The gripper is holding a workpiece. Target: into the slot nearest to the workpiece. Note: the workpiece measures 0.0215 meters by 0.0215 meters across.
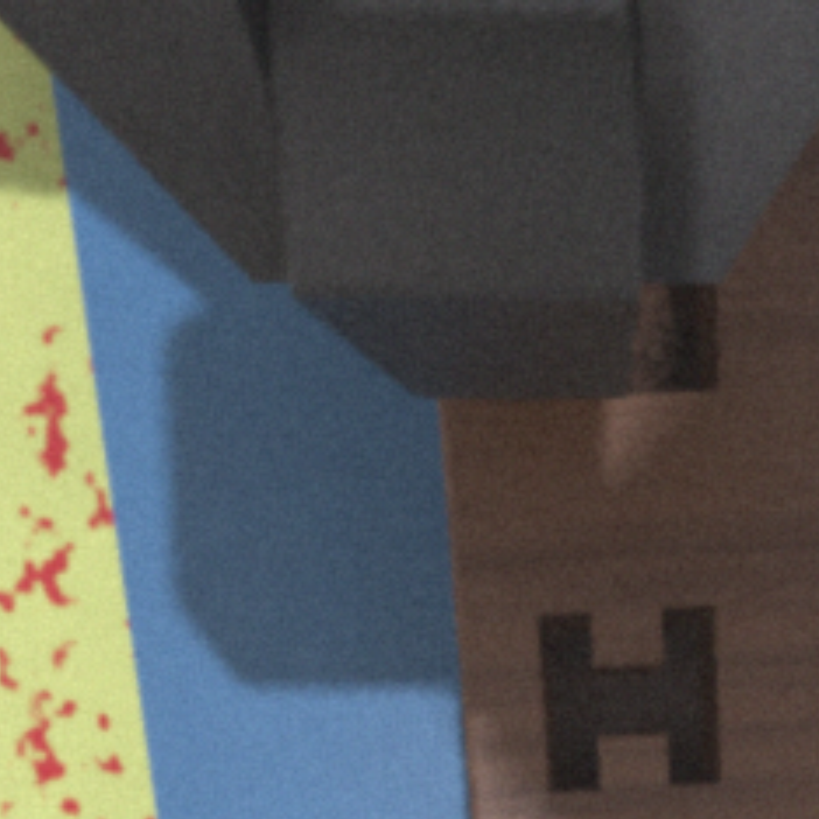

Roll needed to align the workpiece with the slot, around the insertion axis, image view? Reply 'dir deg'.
ccw 3
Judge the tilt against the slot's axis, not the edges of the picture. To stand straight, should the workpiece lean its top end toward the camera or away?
away
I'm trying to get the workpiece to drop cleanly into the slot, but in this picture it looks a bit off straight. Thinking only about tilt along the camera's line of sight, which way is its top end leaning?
Toward the camera
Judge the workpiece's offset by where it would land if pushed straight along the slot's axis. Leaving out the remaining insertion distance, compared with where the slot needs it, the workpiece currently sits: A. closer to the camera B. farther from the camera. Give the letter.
A
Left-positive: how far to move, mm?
-9.5 mm
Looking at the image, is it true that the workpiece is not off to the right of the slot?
Yes
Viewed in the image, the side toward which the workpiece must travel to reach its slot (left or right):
Right
